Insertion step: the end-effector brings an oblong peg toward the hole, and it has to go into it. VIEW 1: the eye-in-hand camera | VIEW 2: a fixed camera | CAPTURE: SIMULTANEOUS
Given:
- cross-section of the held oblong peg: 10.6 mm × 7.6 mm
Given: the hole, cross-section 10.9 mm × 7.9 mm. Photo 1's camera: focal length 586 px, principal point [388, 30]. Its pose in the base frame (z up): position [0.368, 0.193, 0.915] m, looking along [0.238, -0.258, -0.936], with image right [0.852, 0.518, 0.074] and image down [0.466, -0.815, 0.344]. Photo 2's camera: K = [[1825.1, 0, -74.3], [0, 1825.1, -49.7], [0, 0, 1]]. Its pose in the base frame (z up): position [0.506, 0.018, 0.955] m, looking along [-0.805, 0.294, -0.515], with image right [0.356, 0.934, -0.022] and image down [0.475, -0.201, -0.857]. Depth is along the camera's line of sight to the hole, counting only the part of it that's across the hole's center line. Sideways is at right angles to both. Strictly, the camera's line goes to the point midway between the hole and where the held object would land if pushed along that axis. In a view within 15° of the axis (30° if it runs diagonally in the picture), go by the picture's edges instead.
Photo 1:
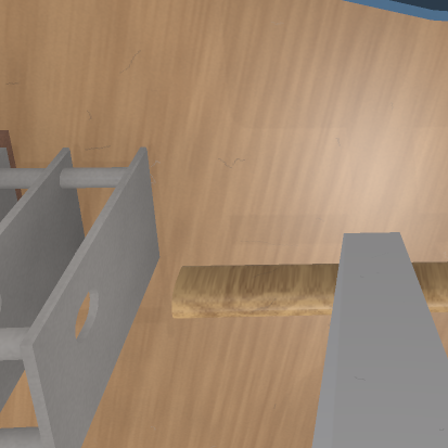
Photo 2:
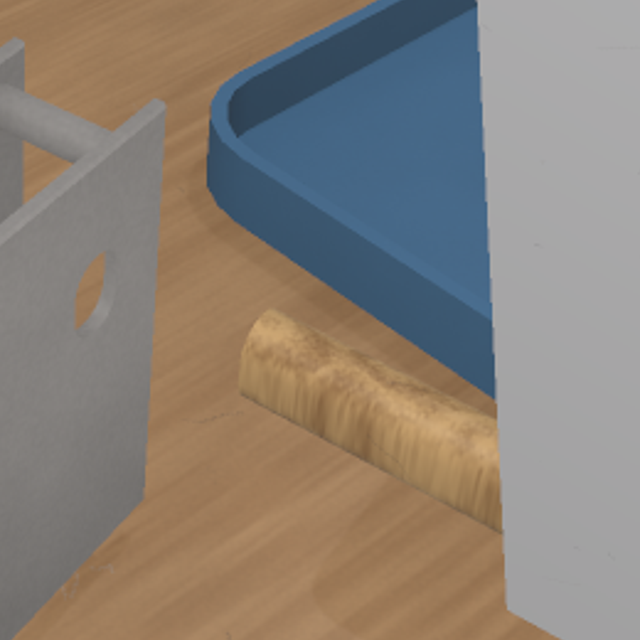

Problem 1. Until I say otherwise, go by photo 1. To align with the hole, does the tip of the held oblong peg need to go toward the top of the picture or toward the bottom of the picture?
down
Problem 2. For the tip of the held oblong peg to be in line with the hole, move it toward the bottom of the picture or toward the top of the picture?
down
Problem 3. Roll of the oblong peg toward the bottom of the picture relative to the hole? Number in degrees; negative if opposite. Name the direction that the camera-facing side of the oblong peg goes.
0
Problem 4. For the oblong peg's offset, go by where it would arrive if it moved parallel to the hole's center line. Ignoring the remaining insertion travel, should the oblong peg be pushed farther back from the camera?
Yes.
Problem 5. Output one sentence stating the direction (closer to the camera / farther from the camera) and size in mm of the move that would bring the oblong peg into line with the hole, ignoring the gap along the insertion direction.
Move it 2 mm farther from the camera.
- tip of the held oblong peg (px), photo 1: [179, 291]
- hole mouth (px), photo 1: [87, 314]
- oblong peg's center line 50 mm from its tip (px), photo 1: [425, 286]
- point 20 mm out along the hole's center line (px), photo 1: [190, 311]
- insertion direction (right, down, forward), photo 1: [-1.00, -0.01, -0.08]
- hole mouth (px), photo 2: [96, 294]
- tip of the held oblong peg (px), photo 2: [258, 352]
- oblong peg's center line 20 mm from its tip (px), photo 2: [433, 442]
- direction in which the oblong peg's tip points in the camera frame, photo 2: [-0.76, -0.32, 0.57]
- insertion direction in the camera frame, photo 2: [-0.77, -0.32, 0.56]
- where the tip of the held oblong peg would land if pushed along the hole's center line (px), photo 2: [118, 281]
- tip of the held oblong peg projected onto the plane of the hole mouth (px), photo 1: [86, 294]
